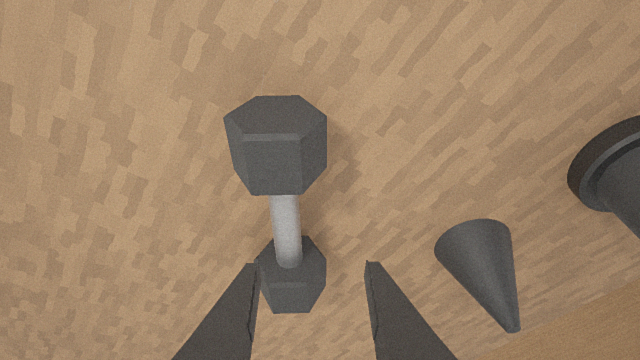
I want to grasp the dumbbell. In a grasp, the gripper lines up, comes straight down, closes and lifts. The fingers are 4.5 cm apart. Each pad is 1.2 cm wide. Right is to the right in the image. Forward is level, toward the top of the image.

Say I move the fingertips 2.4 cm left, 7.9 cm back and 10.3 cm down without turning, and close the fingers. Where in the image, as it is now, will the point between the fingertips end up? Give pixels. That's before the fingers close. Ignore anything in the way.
(284, 224)

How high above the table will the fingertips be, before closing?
3.5 cm

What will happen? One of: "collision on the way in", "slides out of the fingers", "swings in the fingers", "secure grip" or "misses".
slides out of the fingers

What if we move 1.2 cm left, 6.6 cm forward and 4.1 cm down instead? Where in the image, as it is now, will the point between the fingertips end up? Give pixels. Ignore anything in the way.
(280, 84)

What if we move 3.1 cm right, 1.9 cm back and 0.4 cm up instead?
(382, 300)

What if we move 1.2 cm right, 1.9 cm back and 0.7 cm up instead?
(339, 308)

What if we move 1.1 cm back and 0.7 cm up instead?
(313, 298)

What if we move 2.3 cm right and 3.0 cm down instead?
(357, 218)

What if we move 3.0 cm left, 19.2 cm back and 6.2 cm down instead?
(282, 341)

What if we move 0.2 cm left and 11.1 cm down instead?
(308, 135)

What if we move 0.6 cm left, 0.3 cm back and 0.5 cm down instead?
(300, 264)
